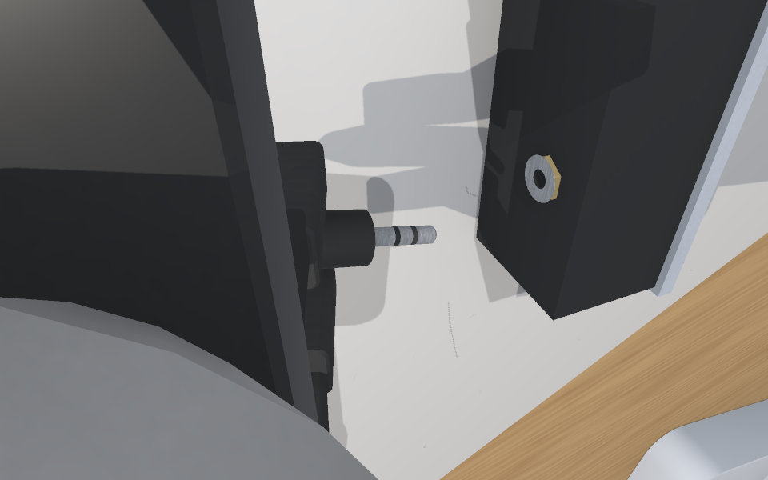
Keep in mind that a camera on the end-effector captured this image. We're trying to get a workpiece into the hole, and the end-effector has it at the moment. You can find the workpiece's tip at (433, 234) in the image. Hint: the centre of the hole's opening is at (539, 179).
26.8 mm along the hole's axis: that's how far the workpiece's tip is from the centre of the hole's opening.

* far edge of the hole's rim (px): (533, 180)
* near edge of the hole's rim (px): (545, 177)
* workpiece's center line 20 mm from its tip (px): (332, 239)
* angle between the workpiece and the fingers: 72 deg
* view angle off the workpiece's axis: 61 deg
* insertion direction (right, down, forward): [0.93, -0.23, 0.28]
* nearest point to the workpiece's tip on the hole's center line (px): (422, 206)
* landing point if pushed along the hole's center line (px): (552, 204)
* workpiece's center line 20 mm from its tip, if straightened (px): (332, 259)
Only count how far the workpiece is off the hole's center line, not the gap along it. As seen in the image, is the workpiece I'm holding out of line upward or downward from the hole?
downward
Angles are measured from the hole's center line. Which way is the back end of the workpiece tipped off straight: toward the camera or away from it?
The back end is tipped toward the camera.
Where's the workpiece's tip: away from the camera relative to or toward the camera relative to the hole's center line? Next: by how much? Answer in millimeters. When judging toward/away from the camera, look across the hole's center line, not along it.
toward, 2.3 mm
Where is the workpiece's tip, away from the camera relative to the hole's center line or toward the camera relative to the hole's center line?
toward
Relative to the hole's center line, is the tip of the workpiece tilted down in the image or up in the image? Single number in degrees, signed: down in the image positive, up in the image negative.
10
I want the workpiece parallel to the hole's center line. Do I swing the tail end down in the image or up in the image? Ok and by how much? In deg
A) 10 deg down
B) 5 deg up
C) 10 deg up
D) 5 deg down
A
